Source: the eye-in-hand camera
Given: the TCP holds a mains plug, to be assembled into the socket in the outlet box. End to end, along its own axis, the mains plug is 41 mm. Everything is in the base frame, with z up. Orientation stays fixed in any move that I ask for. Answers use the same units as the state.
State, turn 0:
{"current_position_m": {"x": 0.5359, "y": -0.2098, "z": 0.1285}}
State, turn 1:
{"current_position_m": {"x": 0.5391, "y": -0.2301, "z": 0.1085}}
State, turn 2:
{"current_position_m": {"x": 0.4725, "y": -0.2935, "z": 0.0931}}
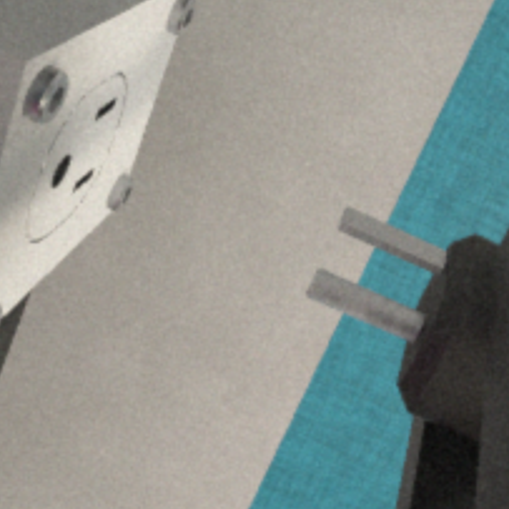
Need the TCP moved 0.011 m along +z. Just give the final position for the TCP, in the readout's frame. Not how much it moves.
{"x": 0.4725, "y": -0.2935, "z": 0.1041}
